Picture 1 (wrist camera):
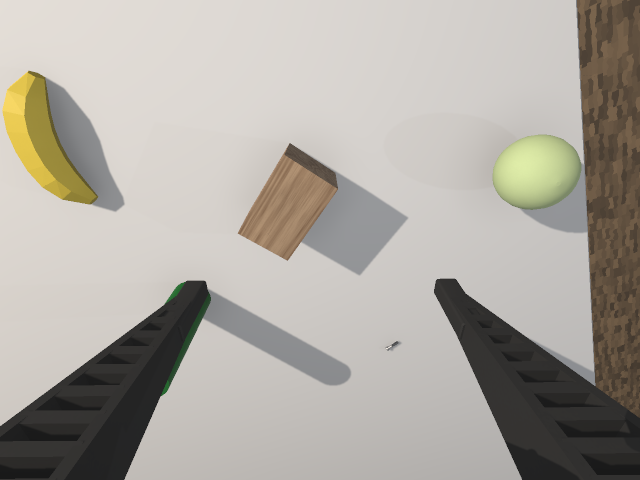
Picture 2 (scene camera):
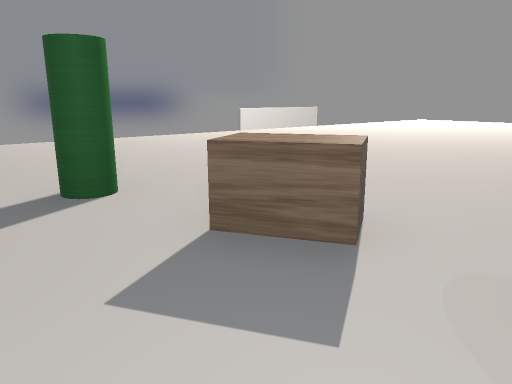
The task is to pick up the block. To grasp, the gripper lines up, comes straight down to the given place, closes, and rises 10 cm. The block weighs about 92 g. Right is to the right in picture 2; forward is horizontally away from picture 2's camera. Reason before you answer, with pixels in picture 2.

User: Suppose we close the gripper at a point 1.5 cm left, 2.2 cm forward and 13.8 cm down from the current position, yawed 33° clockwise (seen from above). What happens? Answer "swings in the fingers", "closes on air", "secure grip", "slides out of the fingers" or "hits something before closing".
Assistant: Open fingertips: [262, 217] and [308, 174]
Their height above the table: 1.8 cm
Way in: clear.
The fingers overlap it by 2.8 cm from their tips.
Width at the pads: 4.5 cm
Once gripped, the pads press on it head-on.
Weight: about 92 g
Center of mass: [290, 181], 0.1 cm horizontally from the middle of where it's gripped
The pads can hold that.
Answer: secure grip
